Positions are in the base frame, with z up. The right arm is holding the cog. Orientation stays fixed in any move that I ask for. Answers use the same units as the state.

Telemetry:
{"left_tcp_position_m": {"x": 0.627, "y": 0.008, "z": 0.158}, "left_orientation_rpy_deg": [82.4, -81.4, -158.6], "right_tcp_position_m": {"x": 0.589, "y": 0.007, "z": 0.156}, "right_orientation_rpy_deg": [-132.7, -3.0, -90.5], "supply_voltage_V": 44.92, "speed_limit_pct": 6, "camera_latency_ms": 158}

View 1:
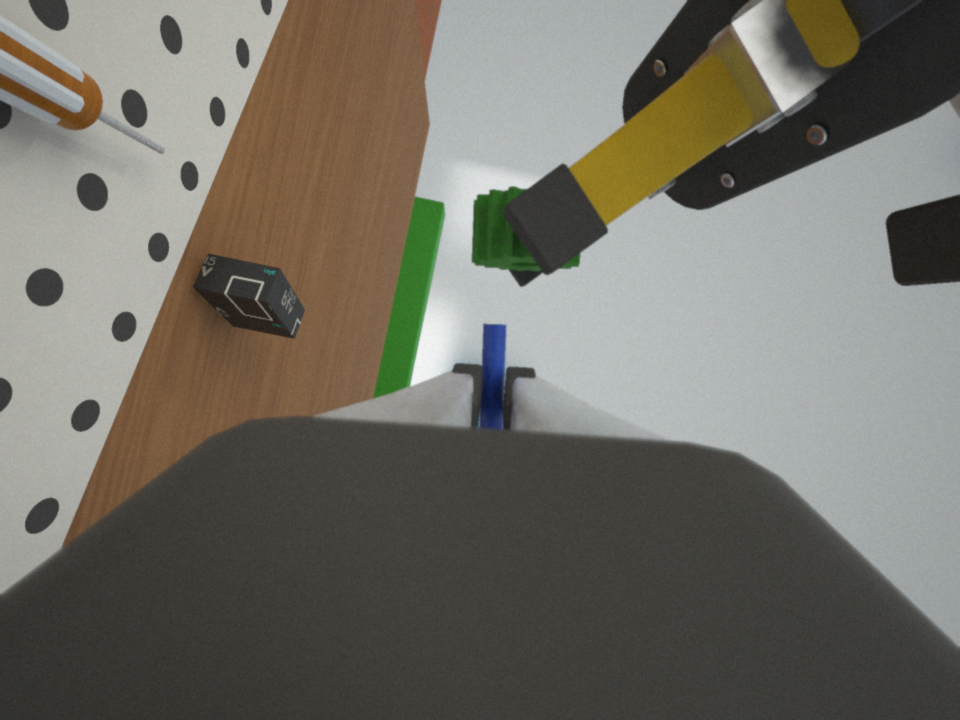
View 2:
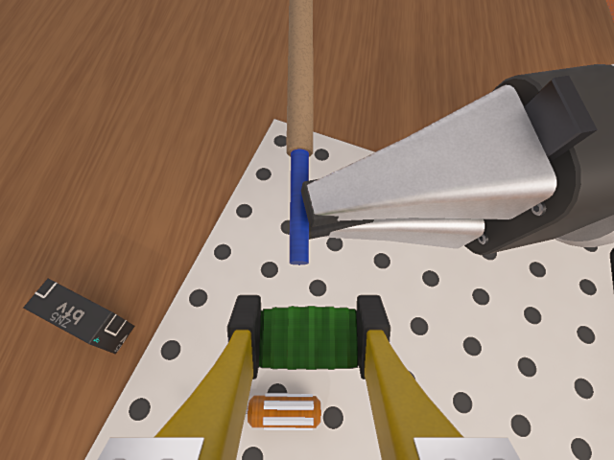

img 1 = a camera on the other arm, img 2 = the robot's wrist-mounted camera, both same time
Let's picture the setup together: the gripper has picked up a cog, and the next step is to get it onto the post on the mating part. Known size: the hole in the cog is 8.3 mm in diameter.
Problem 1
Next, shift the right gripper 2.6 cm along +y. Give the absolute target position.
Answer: {"x": 0.589, "y": 0.033, "z": 0.156}

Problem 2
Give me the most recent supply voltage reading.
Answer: 44.92 V
